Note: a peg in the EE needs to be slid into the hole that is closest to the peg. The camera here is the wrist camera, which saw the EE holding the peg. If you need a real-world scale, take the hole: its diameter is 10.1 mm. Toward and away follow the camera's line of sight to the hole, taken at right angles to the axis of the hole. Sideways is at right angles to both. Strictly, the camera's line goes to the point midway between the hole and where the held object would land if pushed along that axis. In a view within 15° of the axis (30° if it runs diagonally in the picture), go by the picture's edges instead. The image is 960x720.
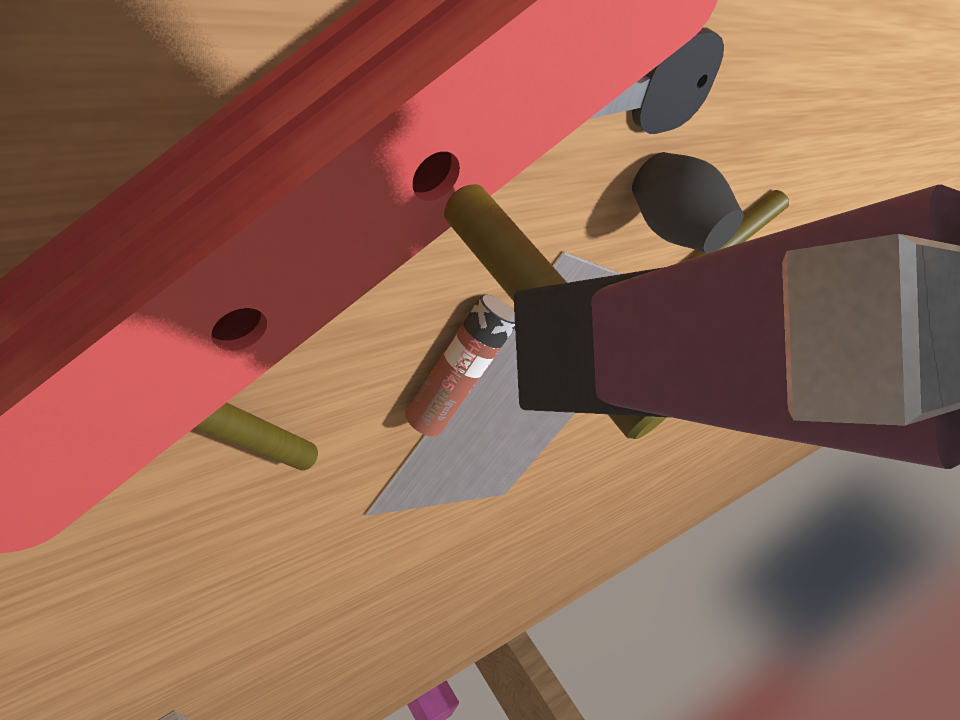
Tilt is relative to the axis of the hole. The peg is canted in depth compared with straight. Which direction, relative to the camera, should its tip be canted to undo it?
Away from the camera
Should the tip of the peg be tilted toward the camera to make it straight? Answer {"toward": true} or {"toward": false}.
{"toward": false}
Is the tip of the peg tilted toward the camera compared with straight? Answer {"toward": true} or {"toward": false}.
{"toward": true}
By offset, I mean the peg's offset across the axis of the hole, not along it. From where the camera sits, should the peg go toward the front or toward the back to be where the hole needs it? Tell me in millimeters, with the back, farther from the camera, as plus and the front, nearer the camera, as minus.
-5 mm
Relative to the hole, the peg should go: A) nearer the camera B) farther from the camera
A
